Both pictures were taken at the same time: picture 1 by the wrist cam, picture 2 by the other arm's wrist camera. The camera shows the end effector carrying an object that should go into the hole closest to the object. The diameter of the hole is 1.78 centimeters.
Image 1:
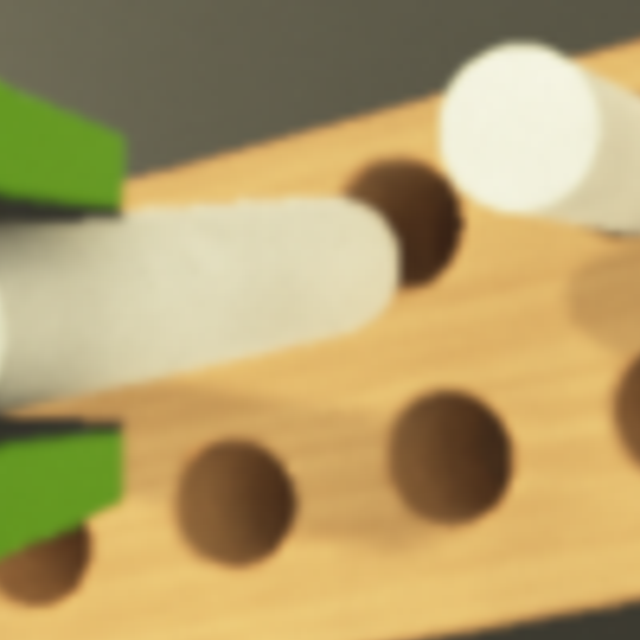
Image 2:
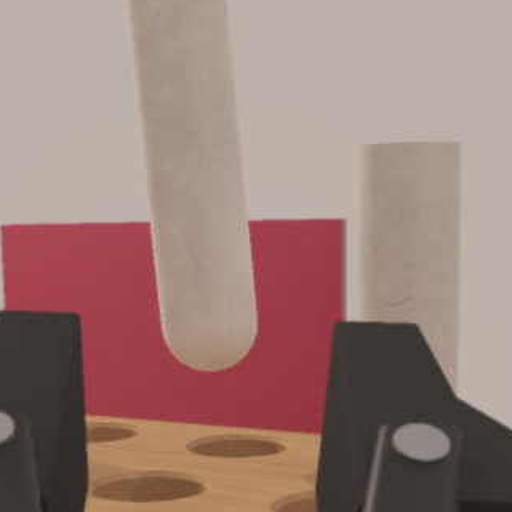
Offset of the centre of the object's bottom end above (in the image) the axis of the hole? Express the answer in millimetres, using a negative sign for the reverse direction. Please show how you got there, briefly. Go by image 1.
Tip at (354, 262), hole at (399, 224)
Gap along the axis ≈ 14.4 mm
Pushed straight in, it lands at (393, 265)
Its miss has a component of 40.8 px down in the image
Scale that way ≈ 7.62 px/mm
Offset = 40.8 / 7.62 = 5.4 mm
=> -5.4

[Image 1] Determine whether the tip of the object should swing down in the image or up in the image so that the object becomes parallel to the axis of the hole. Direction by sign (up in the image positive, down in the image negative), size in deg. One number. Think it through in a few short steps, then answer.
Tip at (354, 262)
50 mm back along its center line: (168, 290)
If it were straight, that would be at (182, 248)
The difference has a component of 43.5 px down in the image
At about 9.93 px/mm, that's 43.5 / 9.93 = 4.4 mm
Its rear end leans asin(4.4 / 50) = 5° that way, so its tip points up in the image
=> -5

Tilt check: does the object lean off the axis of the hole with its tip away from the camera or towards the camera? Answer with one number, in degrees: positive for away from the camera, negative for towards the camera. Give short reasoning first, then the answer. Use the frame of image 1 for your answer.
Tip at (354, 262)
50 mm back along its center line: (168, 290)
If it were straight, that would be at (182, 248)
The difference has a component of 10.5 px away from the camera
At about 9.02 px/mm, that's 10.5 / 9.02 = 1.2 mm
Its rear end leans asin(1.2 / 50) = 1° that way, so its tip points towards the camera
=> -1

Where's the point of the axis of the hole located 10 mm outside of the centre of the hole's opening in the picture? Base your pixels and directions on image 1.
(373, 221)

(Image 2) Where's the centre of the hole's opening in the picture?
(238, 445)

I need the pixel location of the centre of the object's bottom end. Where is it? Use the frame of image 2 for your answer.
(214, 369)

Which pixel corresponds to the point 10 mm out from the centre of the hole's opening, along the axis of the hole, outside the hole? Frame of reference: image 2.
(237, 390)

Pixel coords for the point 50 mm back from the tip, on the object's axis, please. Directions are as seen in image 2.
(184, 74)

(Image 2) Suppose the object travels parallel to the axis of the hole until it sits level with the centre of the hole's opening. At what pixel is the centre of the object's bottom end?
(215, 449)

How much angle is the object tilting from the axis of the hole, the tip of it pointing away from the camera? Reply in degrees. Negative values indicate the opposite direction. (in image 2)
3

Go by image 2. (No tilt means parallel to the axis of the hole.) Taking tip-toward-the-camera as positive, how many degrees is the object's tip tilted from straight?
-3 degrees
